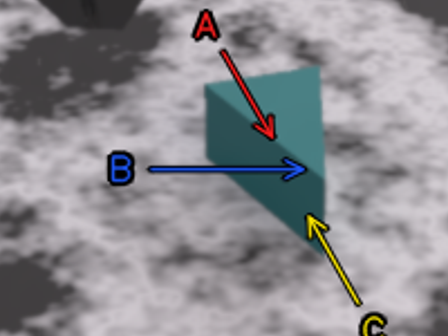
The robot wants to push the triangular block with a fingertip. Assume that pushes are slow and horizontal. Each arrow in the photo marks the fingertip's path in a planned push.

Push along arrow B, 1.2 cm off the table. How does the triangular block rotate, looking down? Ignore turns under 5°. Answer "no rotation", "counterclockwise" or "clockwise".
counterclockwise
